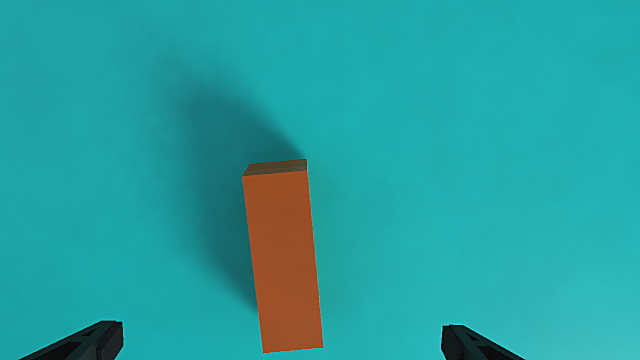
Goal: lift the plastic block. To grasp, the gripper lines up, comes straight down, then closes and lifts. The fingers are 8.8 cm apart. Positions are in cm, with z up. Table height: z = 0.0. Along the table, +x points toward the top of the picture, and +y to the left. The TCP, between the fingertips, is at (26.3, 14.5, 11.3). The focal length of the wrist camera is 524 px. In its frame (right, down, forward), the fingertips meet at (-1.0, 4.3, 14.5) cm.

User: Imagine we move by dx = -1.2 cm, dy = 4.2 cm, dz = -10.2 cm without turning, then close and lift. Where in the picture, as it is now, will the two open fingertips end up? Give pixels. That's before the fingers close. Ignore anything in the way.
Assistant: (106, 250) and (295, 253)

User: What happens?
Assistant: A finger hits the plastic block on the way in.

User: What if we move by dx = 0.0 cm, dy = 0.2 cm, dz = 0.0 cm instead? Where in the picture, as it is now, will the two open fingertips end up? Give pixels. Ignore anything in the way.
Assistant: (114, 333) and (432, 336)

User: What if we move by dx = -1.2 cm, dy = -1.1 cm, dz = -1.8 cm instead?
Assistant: (182, 339) and (460, 342)

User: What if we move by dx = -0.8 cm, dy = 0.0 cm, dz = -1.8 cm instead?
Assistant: (145, 327) and (425, 331)
